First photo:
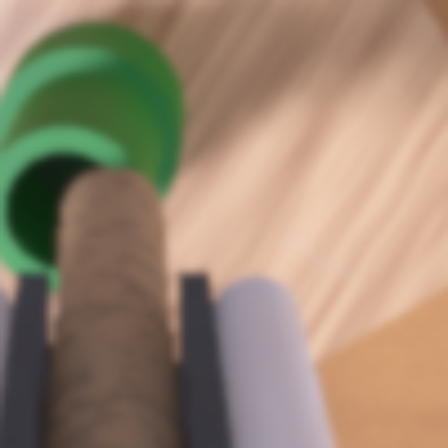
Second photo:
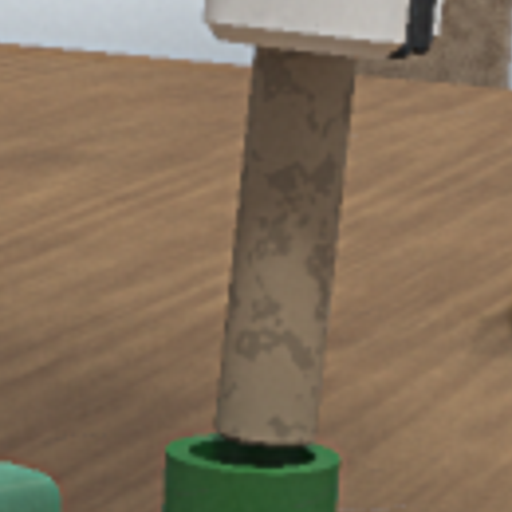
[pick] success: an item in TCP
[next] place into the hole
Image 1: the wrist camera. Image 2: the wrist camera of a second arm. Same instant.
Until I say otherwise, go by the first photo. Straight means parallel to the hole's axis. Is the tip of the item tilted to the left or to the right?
The tip is tilted to the left.

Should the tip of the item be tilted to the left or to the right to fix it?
The tip should be tilted to the right.

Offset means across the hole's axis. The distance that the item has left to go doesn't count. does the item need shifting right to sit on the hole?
no
